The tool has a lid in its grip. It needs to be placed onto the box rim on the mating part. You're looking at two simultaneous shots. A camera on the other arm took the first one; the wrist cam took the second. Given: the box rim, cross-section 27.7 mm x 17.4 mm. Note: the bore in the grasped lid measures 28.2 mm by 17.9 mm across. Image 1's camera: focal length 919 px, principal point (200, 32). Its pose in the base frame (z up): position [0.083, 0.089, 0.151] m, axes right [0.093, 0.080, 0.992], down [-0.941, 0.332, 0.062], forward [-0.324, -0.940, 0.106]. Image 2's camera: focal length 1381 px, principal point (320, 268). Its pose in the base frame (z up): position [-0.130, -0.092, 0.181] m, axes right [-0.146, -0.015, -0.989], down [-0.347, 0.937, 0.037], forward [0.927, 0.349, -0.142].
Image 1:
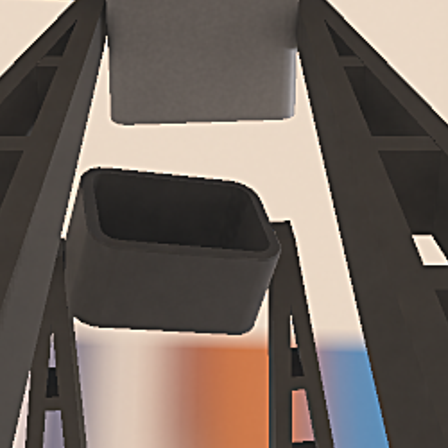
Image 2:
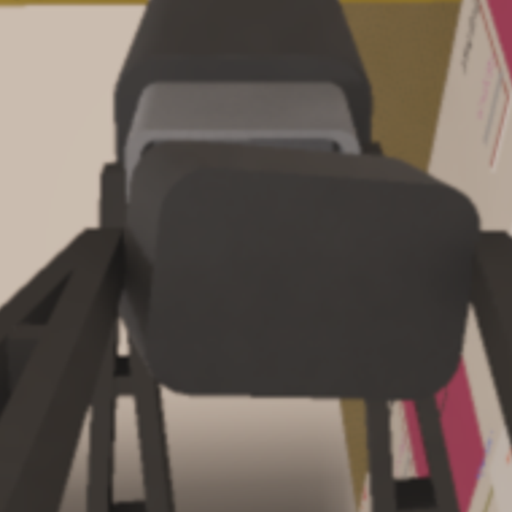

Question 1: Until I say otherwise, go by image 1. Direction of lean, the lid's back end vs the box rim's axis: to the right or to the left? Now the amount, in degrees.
15° left

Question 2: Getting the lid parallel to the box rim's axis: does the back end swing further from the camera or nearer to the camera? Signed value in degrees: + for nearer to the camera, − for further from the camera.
4

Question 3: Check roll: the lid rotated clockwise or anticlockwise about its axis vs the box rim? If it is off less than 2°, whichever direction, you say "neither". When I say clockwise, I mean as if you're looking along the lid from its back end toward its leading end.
Clockwise

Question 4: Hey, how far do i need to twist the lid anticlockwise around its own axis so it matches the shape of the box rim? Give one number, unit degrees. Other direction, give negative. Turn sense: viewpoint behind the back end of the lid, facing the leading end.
8

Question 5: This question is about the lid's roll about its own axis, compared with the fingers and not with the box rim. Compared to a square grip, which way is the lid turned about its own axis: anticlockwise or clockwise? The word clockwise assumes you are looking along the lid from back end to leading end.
Clockwise

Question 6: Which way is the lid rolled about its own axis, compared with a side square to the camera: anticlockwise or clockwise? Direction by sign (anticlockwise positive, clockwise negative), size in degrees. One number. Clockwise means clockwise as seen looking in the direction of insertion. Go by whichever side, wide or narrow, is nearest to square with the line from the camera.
-20
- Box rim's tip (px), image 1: (200, 98)
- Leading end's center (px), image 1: (180, 211)
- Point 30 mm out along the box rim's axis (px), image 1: (200, 264)
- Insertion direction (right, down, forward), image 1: [0.00, -0.94, -0.33]
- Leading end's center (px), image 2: (274, 250)
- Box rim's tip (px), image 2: (243, 201)
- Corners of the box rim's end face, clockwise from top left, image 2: (124, 130), (360, 130), (357, 268), (129, 270)
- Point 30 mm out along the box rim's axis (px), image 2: (242, 293)
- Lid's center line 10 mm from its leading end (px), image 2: (301, 274)
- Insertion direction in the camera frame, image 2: [-0.05, -0.35, 0.94]
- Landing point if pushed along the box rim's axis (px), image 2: (271, 192)
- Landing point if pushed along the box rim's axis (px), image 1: (178, 96)

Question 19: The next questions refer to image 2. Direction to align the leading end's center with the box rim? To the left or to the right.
Left
